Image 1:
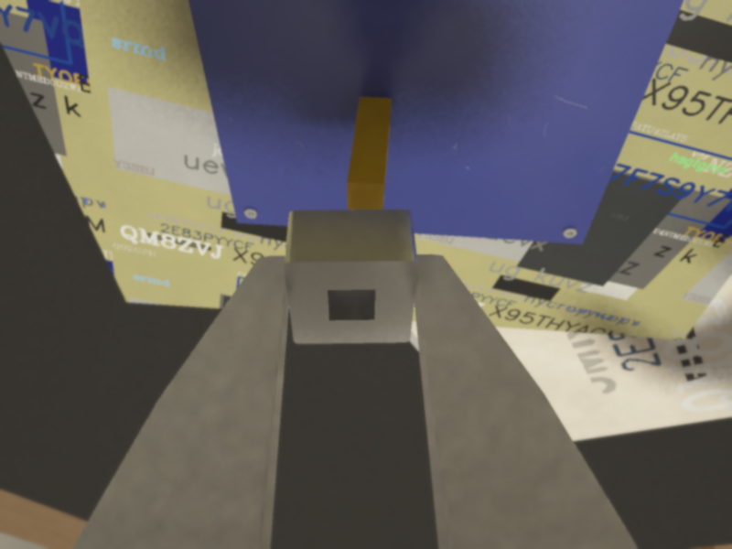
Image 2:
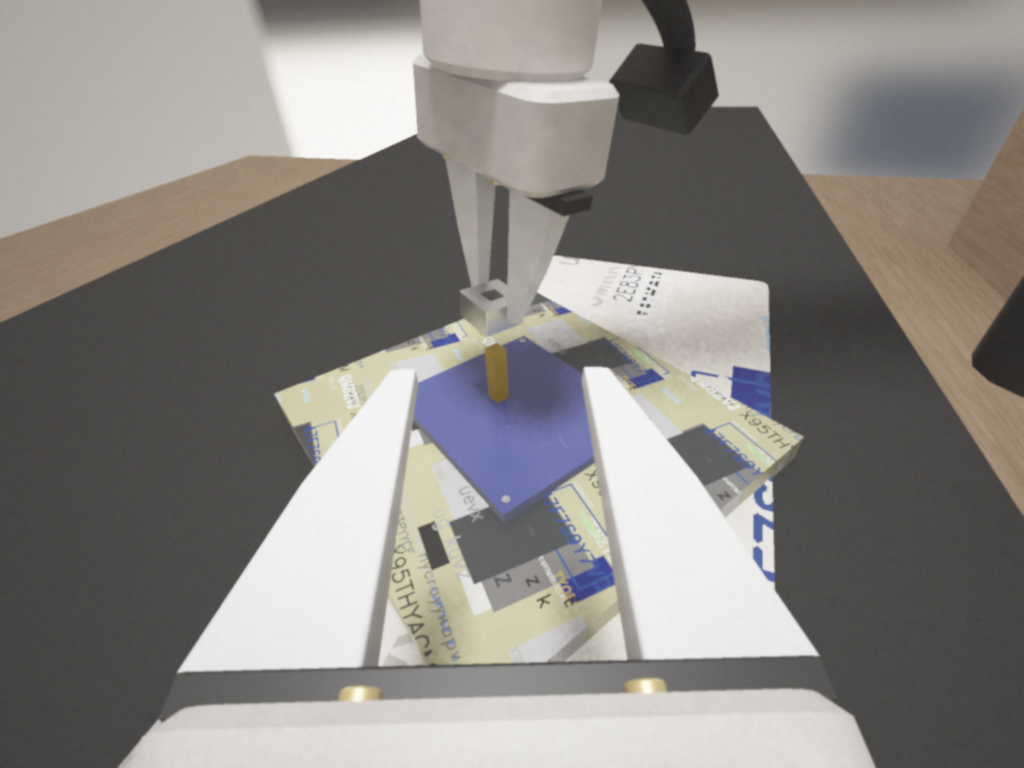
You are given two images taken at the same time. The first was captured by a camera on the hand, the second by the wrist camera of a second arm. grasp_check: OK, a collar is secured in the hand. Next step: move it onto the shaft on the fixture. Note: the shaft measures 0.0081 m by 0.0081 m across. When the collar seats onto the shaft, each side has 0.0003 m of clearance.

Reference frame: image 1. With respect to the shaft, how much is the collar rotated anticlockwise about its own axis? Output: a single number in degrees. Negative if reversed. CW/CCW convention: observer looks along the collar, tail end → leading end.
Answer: 0
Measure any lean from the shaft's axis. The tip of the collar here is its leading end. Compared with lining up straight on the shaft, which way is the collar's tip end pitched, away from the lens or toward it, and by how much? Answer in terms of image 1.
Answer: Away from the lens, 3°
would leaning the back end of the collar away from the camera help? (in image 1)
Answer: yes
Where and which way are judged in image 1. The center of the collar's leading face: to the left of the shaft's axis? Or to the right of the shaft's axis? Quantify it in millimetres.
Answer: 1.5 mm left
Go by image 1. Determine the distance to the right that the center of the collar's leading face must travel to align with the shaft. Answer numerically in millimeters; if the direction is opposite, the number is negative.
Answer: 1.5
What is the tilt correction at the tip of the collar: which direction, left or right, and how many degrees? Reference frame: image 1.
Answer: Right, 6°
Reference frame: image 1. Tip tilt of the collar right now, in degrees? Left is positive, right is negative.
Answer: +6°
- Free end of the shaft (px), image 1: [364, 200]
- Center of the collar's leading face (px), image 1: [351, 252]
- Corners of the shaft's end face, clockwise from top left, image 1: [351, 189], [378, 191], [377, 211], [351, 209]
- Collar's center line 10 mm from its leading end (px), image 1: [351, 289]
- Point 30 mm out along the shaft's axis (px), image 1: [352, 308]
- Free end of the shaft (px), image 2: [495, 346]
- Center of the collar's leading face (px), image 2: [491, 319]
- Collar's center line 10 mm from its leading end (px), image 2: [492, 302]
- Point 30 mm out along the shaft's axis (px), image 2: [491, 295]
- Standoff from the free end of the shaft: 15.9 mm
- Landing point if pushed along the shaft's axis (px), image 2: [493, 345]
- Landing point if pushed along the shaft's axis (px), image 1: [357, 200]
